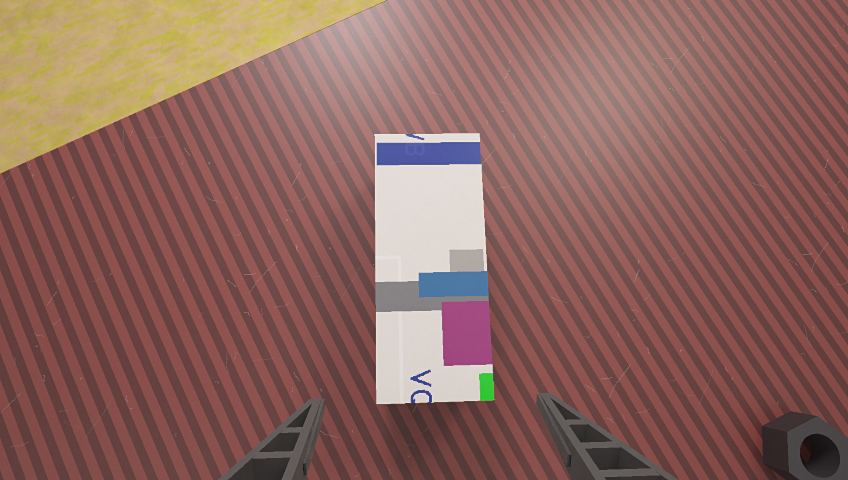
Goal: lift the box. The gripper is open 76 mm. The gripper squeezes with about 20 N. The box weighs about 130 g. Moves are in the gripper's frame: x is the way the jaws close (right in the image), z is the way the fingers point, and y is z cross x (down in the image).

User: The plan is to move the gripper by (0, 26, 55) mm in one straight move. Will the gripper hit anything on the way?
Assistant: No

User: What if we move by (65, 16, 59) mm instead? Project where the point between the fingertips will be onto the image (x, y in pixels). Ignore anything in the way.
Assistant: (555, 360)

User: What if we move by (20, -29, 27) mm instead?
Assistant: (477, 297)
